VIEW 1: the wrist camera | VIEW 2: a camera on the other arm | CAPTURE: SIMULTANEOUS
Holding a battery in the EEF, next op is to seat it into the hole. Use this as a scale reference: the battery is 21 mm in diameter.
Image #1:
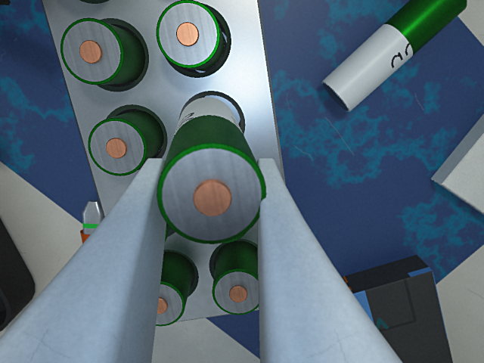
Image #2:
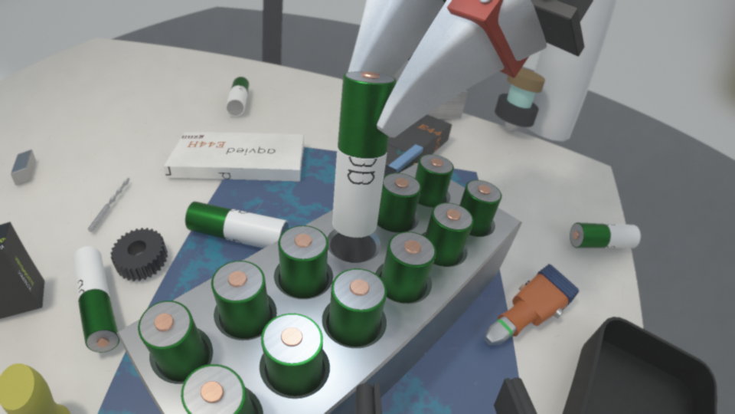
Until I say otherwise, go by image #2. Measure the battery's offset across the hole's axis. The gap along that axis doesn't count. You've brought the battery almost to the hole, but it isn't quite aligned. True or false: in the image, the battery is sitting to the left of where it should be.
True
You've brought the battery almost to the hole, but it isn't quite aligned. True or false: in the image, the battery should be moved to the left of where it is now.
False
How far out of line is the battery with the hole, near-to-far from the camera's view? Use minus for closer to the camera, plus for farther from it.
-1.2 mm
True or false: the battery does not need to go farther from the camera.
False
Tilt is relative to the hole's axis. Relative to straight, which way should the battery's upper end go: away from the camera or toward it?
Its upper end should go toward the camera.
